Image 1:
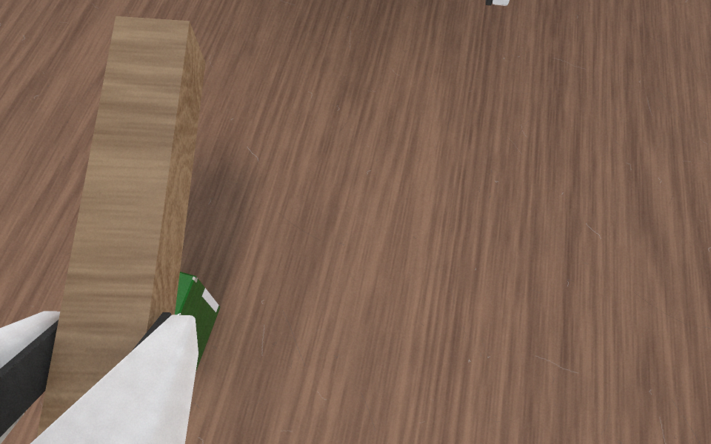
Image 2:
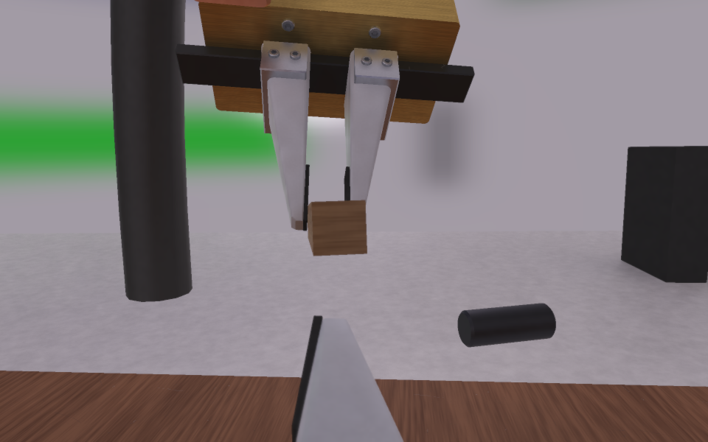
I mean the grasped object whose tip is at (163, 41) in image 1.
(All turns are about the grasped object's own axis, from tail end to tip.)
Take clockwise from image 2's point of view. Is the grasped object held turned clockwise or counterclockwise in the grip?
Counterclockwise

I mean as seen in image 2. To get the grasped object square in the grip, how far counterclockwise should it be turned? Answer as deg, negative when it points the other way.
-4

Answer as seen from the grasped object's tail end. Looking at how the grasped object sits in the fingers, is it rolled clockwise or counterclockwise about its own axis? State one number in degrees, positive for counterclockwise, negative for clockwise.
-4

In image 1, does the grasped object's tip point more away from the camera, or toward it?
Away
